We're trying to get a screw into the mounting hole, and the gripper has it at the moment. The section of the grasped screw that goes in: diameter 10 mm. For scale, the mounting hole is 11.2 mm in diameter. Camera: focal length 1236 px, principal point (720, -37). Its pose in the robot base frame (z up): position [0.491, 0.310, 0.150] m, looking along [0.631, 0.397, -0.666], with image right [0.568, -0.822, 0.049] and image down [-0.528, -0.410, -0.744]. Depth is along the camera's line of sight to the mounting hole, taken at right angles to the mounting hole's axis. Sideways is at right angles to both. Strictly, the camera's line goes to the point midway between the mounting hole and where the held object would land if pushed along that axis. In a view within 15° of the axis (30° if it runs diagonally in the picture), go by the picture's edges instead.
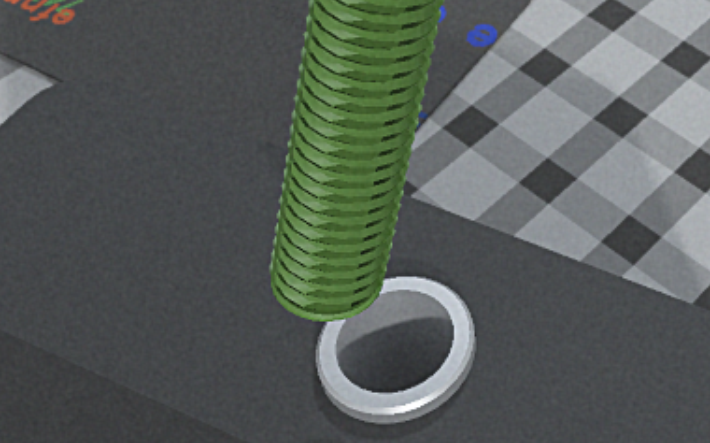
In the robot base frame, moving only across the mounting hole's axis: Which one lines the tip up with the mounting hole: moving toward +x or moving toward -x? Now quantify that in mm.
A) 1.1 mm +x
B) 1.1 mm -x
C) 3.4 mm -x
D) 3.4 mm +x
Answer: D

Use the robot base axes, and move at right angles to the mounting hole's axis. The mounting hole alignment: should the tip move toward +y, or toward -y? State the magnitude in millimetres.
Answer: -y, 3.3 mm

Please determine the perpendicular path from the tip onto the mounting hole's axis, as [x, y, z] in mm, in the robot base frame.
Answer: [3.4, -3.3, 0.0]

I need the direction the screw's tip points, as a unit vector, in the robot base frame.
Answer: [-0.28, 0.09, -0.95]

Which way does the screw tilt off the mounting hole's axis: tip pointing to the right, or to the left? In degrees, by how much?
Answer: Left, 17°

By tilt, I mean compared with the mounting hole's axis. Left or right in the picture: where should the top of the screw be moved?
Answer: Left

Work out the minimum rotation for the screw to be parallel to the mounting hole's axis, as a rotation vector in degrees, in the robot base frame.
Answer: [-5, -16, 0]

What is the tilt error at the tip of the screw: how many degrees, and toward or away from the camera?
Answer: 4° toward the camera
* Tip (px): (326, 281)
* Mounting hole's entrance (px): (395, 339)
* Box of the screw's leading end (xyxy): [270, 242, 381, 323]
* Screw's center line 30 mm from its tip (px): (374, 13)
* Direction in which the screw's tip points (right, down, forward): [-0.28, 0.82, 0.49]

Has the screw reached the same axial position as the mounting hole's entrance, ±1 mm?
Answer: No
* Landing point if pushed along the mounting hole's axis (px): (345, 347)
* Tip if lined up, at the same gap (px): (380, 274)
